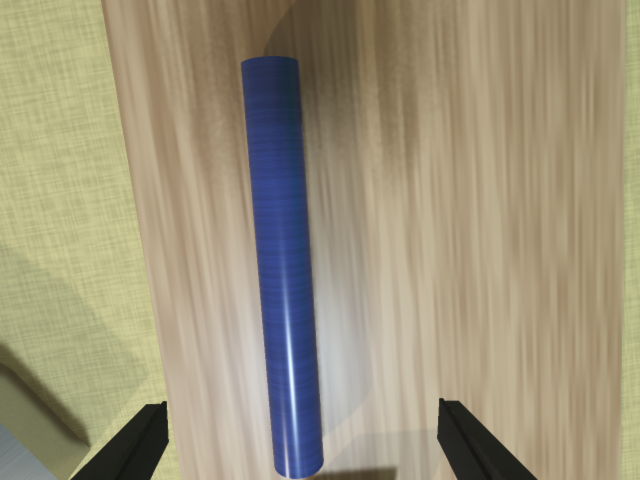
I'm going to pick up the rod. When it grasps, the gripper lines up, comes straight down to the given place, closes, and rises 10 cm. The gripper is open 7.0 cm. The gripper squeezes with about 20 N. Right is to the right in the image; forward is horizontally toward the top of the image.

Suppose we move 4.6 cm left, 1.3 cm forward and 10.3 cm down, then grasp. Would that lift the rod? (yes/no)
no
